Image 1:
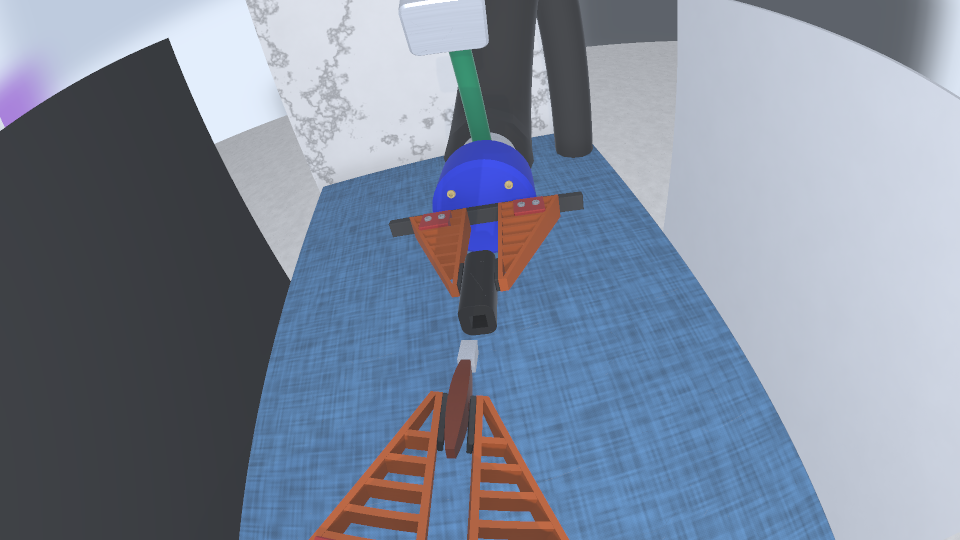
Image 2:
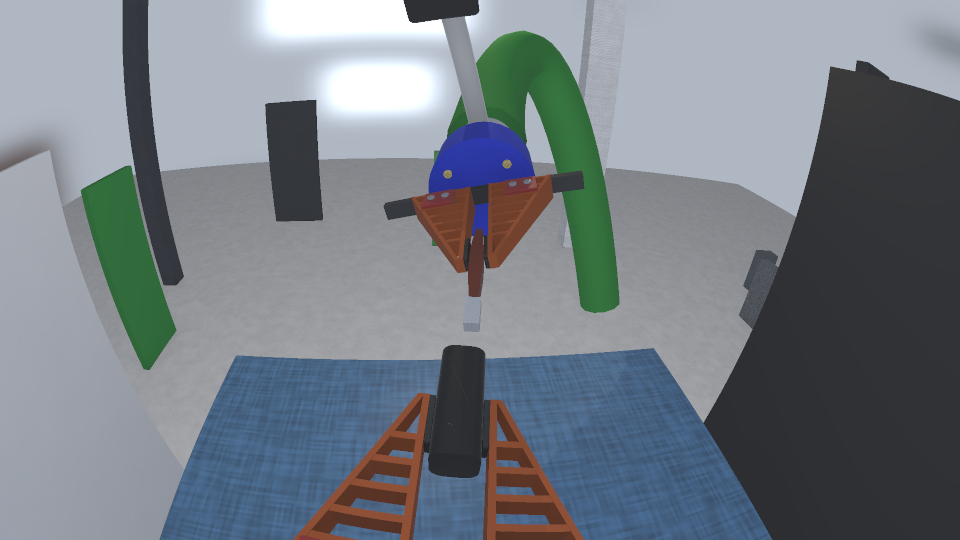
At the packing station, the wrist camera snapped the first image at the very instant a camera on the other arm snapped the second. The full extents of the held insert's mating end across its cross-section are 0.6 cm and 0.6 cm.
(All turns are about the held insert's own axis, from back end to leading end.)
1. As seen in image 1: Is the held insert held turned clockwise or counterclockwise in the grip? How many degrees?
10° counterclockwise
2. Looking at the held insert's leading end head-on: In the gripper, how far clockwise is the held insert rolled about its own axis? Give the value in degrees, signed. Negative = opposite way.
10
